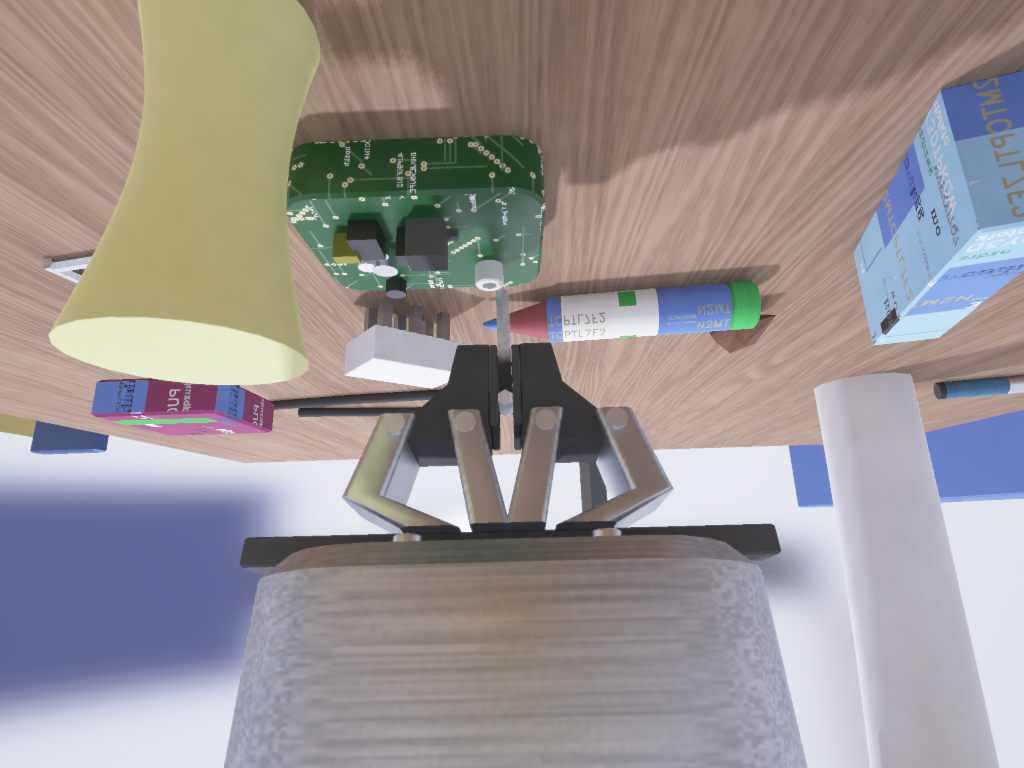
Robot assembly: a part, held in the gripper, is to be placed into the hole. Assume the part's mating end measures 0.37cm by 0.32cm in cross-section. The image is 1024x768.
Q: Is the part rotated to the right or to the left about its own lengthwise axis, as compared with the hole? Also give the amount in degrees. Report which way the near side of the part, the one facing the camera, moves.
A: Can't tell exactly from this view: probably between 24° left and 8° right. I'd look again from closer, or from another side.
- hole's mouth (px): (489, 285)
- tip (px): (502, 291)
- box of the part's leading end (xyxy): [495, 288, 508, 294]
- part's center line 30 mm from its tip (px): (506, 406)
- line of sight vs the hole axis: 65°
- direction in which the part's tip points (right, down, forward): [-0.03, -0.97, 0.26]
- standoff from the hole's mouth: 1.7 mm
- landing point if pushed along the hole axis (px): (502, 285)
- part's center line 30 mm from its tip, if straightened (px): (505, 406)
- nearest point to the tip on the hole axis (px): (489, 291)
